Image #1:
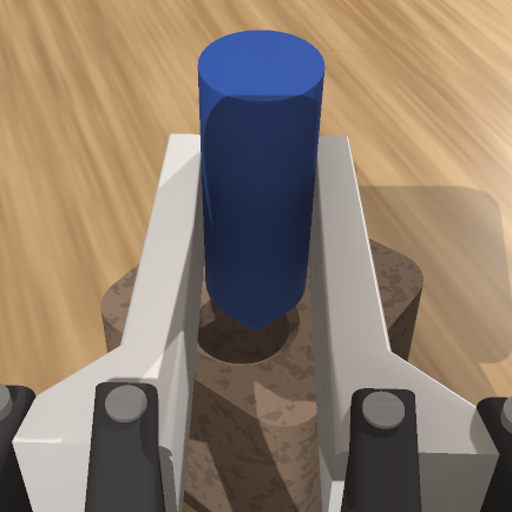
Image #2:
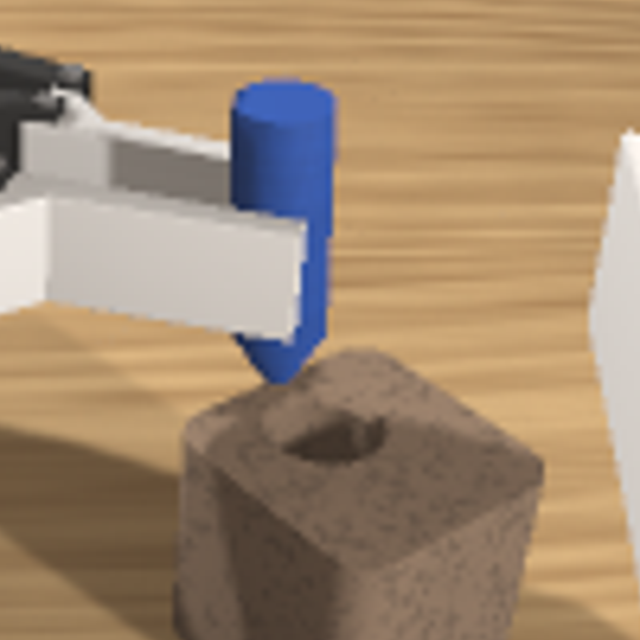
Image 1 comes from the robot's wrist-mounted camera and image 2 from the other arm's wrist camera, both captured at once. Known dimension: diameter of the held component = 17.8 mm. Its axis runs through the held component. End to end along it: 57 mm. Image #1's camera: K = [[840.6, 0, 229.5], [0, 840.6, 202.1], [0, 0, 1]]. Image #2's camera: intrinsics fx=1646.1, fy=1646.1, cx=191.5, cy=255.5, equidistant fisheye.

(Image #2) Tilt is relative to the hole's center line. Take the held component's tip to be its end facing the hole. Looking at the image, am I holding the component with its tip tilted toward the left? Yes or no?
No
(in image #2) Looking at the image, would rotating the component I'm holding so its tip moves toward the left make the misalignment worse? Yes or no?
No
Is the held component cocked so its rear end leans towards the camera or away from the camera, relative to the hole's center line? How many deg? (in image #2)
0°
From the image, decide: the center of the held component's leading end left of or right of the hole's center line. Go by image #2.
left
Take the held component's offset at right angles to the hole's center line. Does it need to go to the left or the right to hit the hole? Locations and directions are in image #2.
right
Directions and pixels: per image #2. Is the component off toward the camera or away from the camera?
toward the camera
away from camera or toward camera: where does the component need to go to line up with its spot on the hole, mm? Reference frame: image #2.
away from camera, 1 mm
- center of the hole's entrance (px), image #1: (241, 319)
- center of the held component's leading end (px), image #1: (254, 318)
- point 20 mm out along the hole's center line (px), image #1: (241, 248)
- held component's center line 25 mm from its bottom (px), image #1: (257, 223)
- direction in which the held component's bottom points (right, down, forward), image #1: [0.00, 0.73, 0.68]
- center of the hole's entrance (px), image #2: (324, 426)
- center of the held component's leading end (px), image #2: (276, 377)
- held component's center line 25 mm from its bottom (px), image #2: (280, 261)
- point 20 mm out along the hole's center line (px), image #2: (334, 339)
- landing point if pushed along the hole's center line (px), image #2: (272, 424)
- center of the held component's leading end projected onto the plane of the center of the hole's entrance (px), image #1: (254, 357)
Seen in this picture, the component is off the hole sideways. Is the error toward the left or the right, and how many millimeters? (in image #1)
Toward the right, 3 mm
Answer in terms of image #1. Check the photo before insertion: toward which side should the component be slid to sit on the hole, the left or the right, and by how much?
The left, 3 mm
